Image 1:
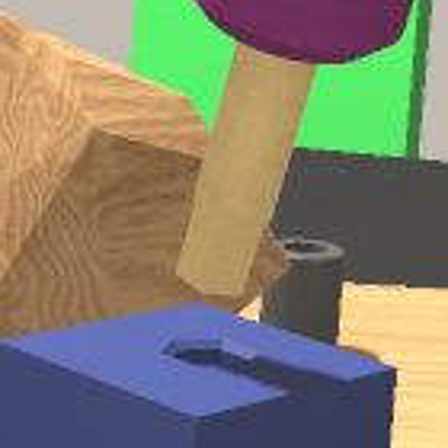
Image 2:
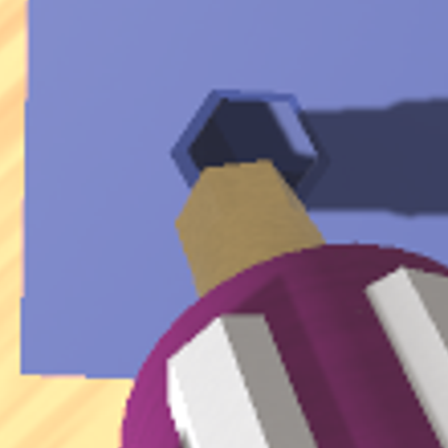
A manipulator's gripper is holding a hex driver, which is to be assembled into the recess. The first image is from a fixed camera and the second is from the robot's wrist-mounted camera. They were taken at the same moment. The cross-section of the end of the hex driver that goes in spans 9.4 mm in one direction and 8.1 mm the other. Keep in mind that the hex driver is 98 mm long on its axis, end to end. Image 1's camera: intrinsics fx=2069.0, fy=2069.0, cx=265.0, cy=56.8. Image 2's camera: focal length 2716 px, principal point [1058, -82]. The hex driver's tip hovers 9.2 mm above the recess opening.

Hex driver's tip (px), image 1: [211, 279]
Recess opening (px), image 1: [210, 352]
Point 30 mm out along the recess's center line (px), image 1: [229, 101]
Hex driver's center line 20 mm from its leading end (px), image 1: [254, 131]
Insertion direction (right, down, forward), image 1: [-0.08, 0.99, 0.14]
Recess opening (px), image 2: [250, 157]
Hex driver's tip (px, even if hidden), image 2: [238, 212]
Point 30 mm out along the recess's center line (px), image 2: [169, 280]
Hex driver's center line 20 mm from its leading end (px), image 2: [284, 321]
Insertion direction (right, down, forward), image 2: [-0.11, -0.19, 0.98]
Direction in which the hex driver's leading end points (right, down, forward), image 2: [-0.42, -0.28, 0.86]
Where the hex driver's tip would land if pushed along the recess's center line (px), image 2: [260, 177]
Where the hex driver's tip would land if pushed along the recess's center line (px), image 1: [206, 355]
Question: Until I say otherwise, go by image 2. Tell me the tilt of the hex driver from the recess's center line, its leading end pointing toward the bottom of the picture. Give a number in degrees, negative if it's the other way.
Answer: -6
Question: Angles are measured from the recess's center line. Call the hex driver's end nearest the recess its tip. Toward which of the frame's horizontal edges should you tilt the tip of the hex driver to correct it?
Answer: Toward the bottom edge
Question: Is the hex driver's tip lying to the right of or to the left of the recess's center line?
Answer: Right
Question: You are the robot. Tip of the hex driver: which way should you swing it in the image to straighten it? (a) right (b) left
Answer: a
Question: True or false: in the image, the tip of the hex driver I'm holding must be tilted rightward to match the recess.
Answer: True
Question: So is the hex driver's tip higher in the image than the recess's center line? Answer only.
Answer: No
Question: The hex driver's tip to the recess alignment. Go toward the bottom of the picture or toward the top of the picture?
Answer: Up
